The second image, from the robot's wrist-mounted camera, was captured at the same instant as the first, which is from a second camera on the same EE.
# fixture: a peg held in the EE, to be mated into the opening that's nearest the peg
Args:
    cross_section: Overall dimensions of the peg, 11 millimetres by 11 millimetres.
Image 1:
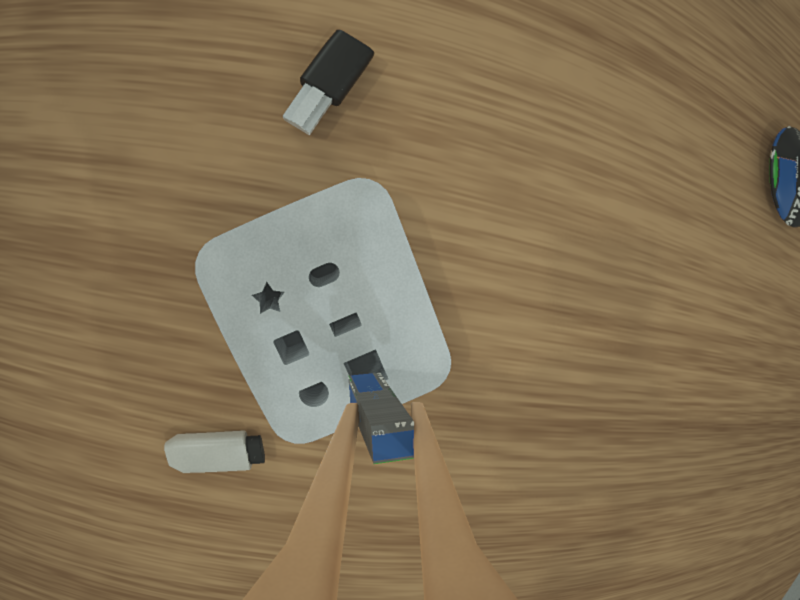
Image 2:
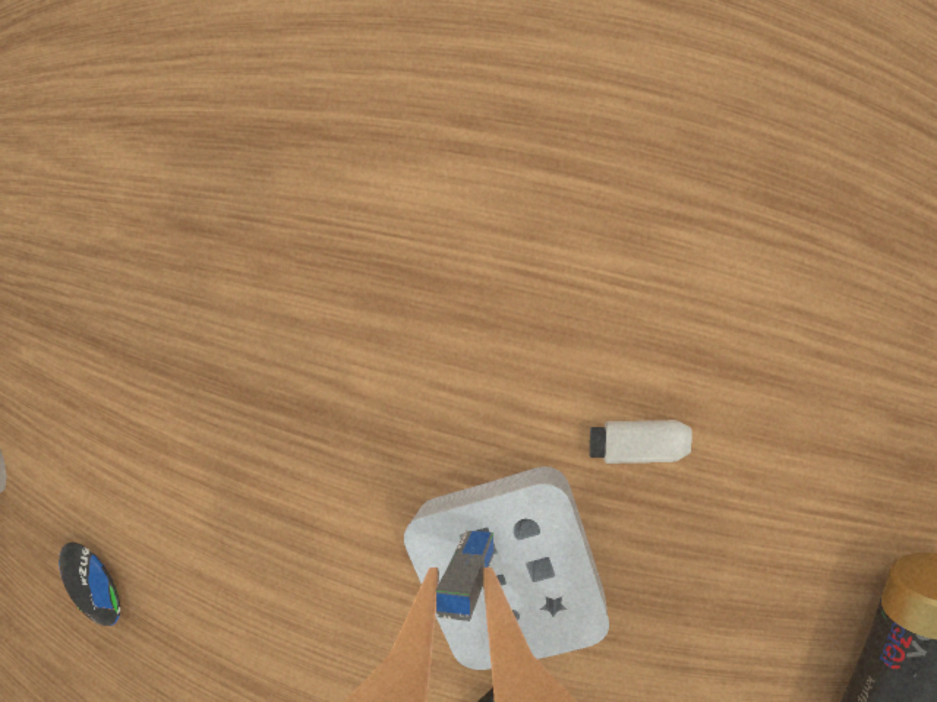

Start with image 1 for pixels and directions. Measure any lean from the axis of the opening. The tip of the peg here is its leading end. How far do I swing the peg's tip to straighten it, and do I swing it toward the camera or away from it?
3°, toward the camera
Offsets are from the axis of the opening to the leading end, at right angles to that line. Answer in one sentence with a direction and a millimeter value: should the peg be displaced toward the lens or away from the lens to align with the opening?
It should be displaced 3 mm toward the lens.
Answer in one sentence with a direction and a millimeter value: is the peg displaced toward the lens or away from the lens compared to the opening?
It is displaced 3 mm away from the lens.
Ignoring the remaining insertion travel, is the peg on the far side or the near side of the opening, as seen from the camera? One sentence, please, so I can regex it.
It is on the far side.
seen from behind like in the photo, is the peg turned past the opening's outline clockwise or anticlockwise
clockwise
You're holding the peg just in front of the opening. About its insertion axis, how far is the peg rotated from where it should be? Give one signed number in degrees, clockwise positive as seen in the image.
+20°
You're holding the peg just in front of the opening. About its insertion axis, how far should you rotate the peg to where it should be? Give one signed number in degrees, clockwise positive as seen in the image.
-20°
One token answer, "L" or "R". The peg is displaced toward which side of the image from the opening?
L
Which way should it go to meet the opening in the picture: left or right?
Right
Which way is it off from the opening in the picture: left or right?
Left
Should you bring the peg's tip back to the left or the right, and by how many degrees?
The right, 4°
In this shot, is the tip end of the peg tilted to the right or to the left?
It's tilted to the left.
